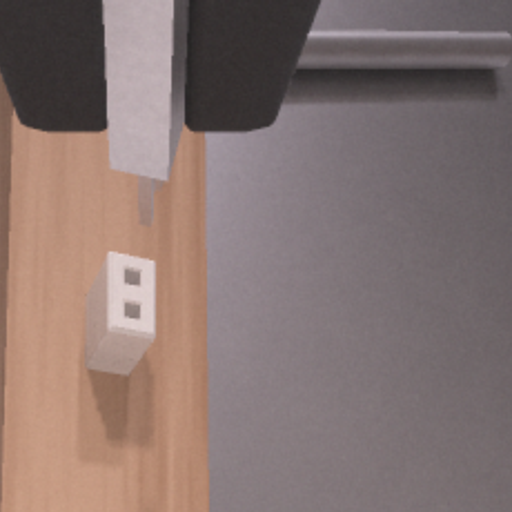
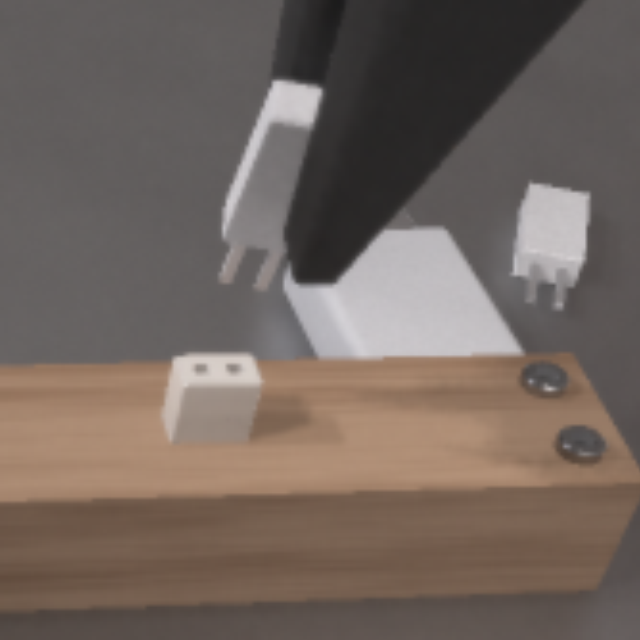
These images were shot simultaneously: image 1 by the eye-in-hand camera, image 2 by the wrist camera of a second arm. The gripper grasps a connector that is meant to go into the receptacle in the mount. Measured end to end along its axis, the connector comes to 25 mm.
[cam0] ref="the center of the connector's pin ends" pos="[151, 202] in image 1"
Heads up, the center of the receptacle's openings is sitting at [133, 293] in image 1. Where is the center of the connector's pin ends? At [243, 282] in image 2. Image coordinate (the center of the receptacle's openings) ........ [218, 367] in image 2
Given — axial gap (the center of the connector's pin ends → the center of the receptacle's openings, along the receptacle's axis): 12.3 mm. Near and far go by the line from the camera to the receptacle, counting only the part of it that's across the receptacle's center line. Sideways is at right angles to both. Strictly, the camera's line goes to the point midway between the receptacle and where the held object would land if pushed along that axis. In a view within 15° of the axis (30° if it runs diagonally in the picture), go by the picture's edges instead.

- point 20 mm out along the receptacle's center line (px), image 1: [216, 155]
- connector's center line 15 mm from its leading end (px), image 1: [152, 57]
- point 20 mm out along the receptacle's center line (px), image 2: [258, 197]
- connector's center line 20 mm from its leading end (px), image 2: [302, 146]
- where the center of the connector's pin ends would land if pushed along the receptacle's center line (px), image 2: [219, 383]
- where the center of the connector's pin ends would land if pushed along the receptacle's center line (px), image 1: [107, 282]
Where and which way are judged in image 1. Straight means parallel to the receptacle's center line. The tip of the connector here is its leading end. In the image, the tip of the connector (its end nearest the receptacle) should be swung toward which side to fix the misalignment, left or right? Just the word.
left
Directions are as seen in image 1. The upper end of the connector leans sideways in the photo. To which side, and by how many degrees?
Left, 18°
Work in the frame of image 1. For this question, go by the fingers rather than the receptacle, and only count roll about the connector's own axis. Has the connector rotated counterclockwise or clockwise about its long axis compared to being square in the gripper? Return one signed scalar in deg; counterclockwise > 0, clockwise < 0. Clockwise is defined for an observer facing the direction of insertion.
-14
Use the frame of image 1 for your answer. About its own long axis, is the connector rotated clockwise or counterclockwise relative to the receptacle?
clockwise
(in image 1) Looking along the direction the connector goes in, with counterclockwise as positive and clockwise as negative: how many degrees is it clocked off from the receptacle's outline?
-14°
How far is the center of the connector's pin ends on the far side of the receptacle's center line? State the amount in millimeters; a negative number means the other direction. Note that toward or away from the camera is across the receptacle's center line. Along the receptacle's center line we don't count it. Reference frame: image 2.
-2.6
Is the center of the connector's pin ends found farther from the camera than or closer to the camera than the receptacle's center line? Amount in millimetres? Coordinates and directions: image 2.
closer, 2.6 mm
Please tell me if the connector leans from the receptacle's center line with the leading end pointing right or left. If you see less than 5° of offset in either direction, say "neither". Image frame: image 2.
left
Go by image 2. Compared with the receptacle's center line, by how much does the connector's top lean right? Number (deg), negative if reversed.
7
